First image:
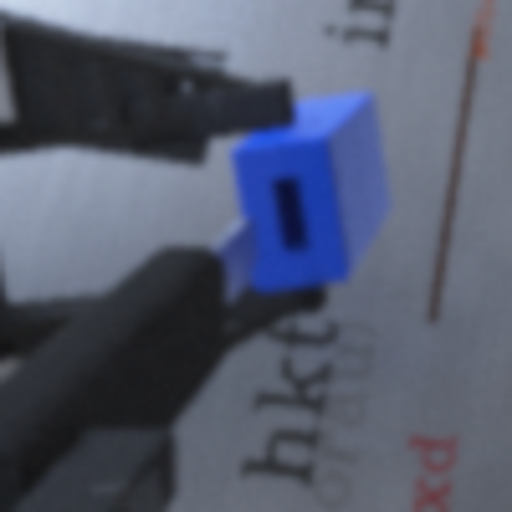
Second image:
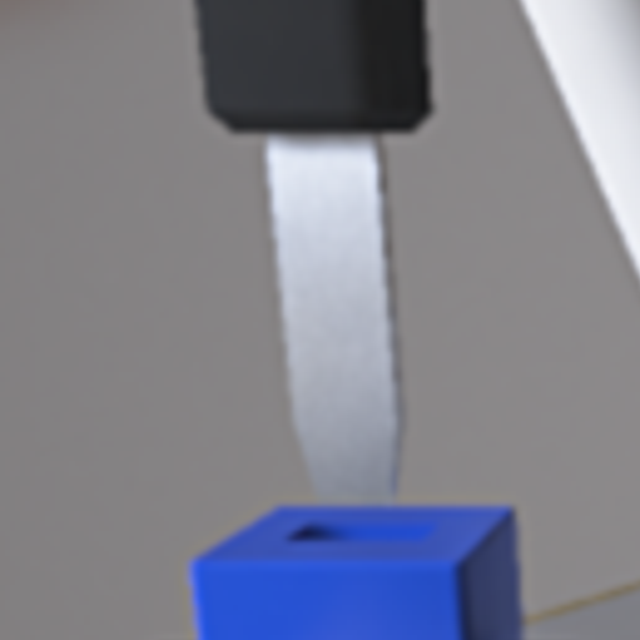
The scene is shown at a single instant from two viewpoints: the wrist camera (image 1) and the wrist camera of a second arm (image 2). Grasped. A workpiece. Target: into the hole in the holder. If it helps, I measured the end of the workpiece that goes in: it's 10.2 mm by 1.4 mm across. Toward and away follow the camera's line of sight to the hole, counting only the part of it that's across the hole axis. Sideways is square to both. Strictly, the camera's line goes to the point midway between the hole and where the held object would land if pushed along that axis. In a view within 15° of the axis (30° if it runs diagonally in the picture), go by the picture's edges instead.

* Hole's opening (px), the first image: (291, 215)
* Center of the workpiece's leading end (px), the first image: (255, 238)
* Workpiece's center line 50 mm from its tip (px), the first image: (153, 344)
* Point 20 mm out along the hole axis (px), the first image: (261, 247)
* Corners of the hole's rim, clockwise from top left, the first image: (271, 179), (297, 175), (310, 251), (284, 254)
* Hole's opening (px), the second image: (363, 531)
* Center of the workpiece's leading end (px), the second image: (356, 503)
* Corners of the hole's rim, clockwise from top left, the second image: (284, 539), (307, 524), (439, 524), (422, 539)
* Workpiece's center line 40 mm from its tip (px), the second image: (318, 66)
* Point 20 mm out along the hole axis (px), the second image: (346, 333)
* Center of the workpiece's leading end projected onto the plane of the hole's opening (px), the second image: (360, 550)
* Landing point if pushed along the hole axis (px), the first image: (262, 231)

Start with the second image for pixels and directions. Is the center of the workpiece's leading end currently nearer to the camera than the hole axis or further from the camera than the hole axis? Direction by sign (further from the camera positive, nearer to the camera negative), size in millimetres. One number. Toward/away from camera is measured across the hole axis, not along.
-5.7

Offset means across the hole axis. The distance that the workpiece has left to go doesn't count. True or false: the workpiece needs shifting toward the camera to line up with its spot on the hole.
False

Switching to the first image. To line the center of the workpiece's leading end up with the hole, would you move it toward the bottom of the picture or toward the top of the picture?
Up

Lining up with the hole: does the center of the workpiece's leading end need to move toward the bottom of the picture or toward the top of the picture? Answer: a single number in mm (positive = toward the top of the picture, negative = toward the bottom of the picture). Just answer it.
2.7
